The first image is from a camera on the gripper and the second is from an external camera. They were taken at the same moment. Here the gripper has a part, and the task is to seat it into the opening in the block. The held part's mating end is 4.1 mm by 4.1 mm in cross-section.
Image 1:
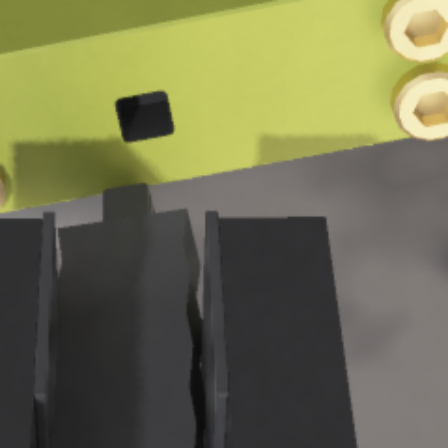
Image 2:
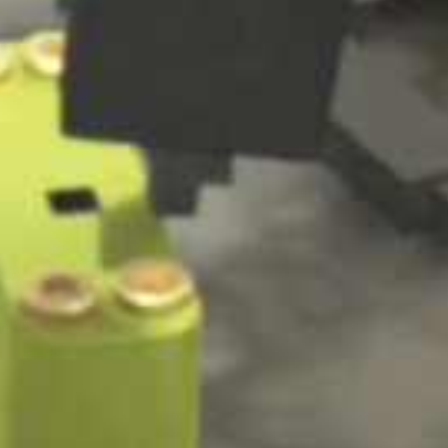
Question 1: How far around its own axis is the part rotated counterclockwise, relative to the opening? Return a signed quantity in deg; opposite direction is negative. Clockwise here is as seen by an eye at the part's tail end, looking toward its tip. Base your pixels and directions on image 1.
1
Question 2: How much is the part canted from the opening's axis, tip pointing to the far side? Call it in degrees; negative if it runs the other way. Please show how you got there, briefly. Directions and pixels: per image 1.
If it were straight, the part would be seen about 34° from end-on
It's seen about 41° from end-on
Its tail end leans 41 - 34 = 7° to the far side, so its tip points to the near side
=> -7
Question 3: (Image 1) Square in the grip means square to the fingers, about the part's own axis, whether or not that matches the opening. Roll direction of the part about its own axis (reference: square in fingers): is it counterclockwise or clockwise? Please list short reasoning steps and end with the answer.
Across its tip, its midline runs from (107, 205) to (151, 198)
Square in the fingers, that would run from (106, 202) to (152, 201)
So it's rolled about 11° counterclockwise
=> counterclockwise
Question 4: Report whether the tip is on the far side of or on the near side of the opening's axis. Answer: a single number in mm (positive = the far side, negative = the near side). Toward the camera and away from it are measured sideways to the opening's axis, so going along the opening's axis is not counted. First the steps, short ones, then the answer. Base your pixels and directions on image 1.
Image 1: tip at (129, 202), opening at (144, 116)
Image 2: tip at (169, 204), opening at (73, 200)
Let g be the gap along the axis, d the offset away from image 1's camera, and s the offset to the right in image 1
s ≈ -2.0 mm
In image 1 it looks 7.4 mm out along the axis: 0.52 g + 0.85 d + 0.01 s = 7.4
In image 2 it looks -0.2 mm out along the axis: 0.85 g + 0.05 d + 0.52 s = -0.2
Solving: g = 0.5 mm, d = 8.4 mm
=> 8.4
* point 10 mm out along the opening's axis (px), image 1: (151, 180)
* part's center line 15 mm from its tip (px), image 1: (130, 320)
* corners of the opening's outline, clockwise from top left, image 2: (42, 190), (93, 185), (104, 211), (52, 216)
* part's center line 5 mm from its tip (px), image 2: (177, 158)
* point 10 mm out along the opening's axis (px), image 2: (74, 105)
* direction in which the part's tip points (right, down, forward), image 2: [-0.09, 0.84, 0.53]
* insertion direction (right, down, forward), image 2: [0.02, 0.87, 0.49]
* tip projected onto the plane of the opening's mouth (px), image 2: (169, 209)
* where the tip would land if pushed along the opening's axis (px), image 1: (129, 199)
